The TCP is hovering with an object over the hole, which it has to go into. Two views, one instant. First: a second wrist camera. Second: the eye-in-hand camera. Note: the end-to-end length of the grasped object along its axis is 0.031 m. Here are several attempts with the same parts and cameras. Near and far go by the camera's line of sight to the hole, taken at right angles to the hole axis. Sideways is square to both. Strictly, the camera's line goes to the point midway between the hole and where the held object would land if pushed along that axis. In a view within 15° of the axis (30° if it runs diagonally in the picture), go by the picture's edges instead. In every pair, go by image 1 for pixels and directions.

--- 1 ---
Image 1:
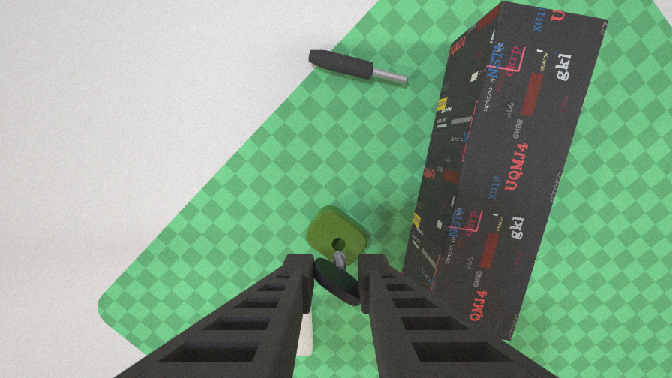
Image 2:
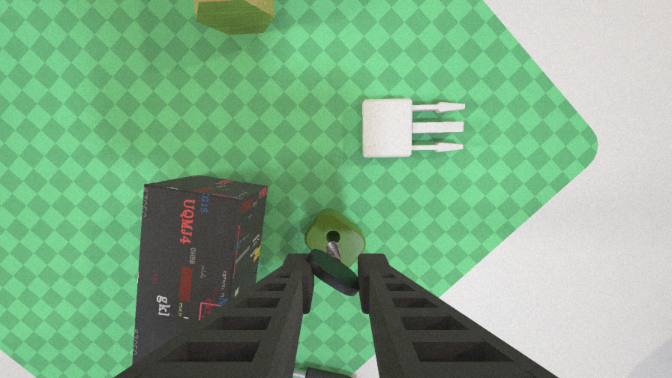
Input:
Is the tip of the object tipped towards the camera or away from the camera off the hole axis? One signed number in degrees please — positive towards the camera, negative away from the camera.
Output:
-3
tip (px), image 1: (339, 257)
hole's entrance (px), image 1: (338, 244)
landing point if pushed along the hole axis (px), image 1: (338, 244)

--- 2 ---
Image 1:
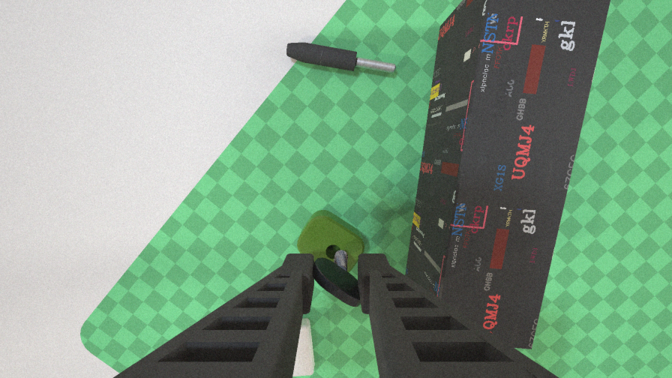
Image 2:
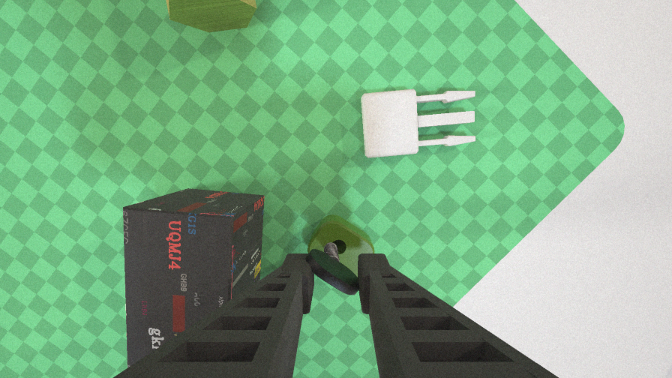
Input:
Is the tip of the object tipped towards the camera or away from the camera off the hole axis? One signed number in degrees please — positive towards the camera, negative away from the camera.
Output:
0
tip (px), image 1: (341, 255)
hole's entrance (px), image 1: (333, 252)
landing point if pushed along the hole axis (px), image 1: (341, 253)

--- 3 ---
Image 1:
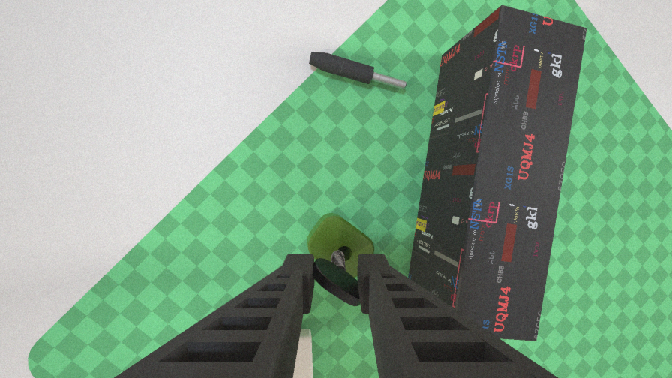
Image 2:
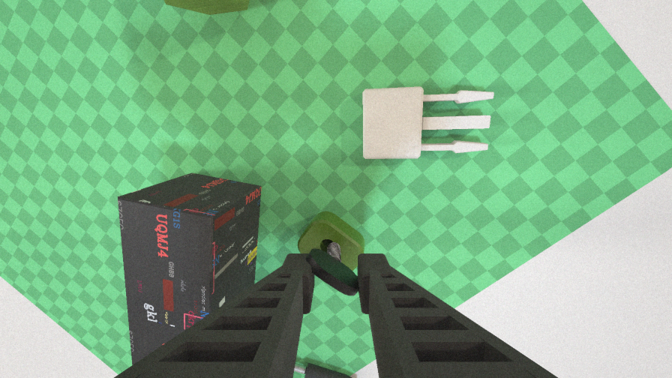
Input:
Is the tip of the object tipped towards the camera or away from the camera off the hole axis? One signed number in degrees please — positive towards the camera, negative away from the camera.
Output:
2
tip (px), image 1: (337, 256)
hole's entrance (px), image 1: (344, 253)
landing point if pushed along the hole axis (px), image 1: (337, 254)

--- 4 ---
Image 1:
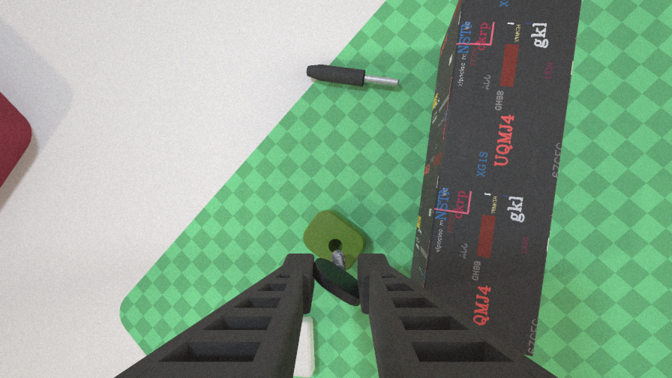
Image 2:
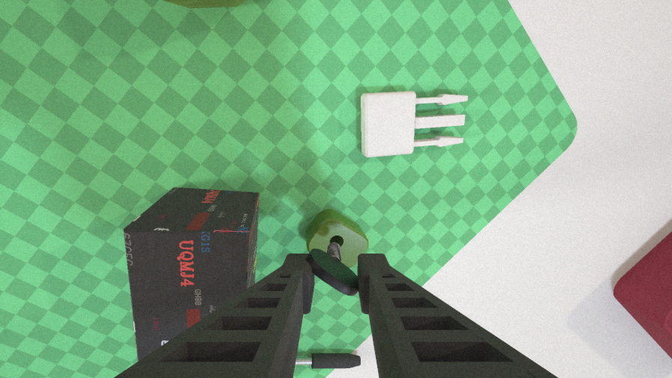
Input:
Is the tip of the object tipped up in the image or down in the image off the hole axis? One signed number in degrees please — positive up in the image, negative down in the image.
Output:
10
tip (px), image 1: (337, 256)
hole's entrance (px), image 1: (335, 245)
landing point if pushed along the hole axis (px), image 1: (341, 251)

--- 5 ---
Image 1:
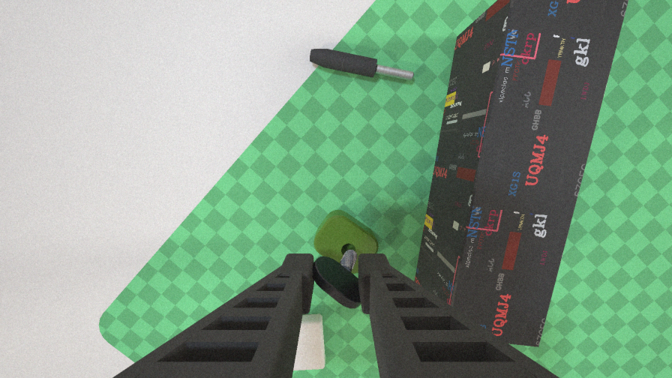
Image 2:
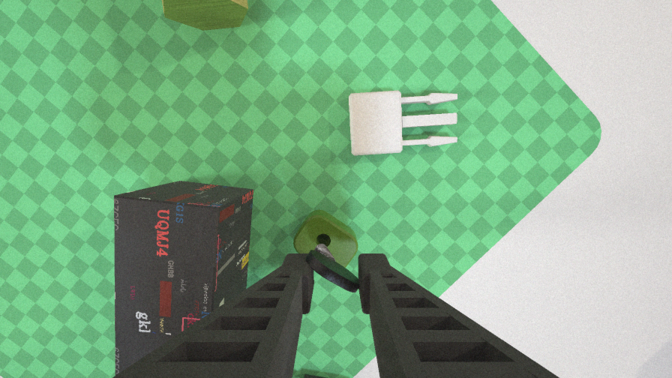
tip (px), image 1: (351, 255)
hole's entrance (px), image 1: (348, 250)
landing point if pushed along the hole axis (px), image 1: (350, 248)
